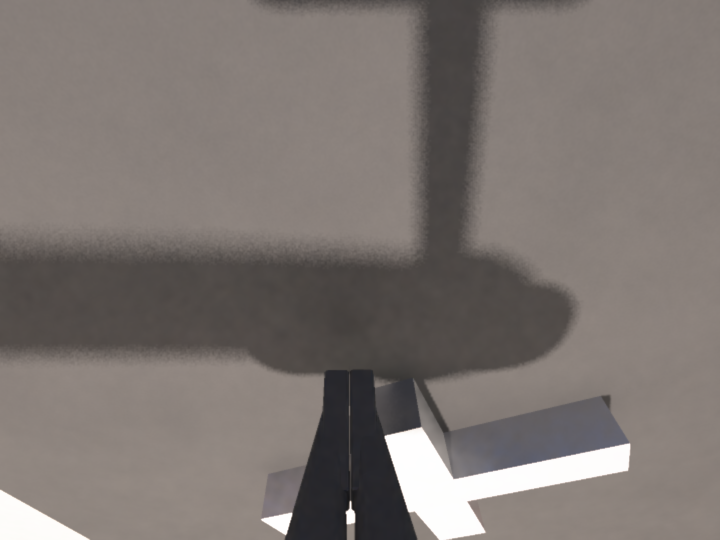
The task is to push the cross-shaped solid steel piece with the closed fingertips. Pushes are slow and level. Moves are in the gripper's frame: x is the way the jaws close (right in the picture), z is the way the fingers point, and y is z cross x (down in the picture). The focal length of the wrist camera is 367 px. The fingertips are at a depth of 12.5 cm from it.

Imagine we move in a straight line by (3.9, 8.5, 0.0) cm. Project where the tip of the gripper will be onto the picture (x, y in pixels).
(430, 486)

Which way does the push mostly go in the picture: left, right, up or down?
down

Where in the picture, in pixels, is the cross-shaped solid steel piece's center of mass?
(428, 472)

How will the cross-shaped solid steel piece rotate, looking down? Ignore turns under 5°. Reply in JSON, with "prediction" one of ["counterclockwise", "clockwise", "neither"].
{"prediction": "neither"}
